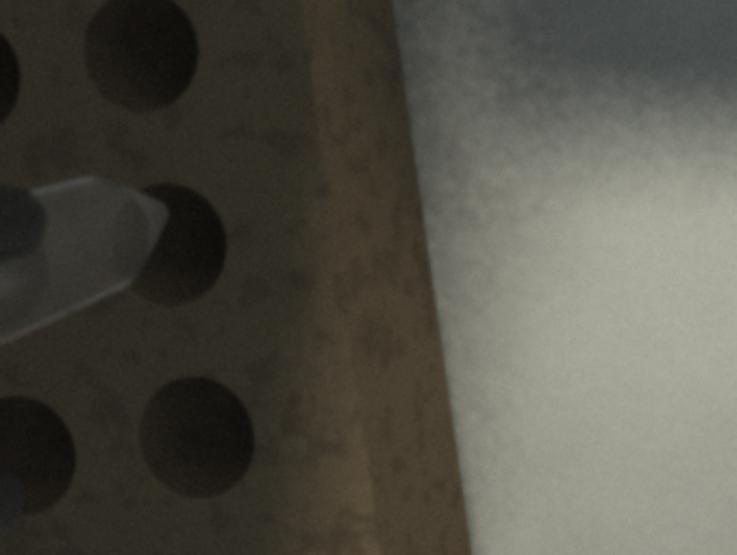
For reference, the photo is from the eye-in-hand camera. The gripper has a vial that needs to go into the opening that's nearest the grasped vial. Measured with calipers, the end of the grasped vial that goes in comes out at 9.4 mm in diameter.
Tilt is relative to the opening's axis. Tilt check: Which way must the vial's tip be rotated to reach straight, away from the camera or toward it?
The tip must be rotated 6° toward the camera.
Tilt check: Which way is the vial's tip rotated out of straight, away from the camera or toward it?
The tip is rotated 6° away from the camera.
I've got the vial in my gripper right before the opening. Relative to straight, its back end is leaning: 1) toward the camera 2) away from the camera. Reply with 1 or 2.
1
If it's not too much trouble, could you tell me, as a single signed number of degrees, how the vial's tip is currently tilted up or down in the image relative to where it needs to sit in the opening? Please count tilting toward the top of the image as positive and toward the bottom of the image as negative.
+3°
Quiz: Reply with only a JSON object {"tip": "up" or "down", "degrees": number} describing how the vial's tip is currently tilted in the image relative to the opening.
{"tip": "up", "degrees": 3}
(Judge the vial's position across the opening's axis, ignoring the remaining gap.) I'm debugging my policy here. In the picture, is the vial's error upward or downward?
Upward
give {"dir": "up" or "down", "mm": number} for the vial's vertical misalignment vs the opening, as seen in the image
{"dir": "up", "mm": 3.0}
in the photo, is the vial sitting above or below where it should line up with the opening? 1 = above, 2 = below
1
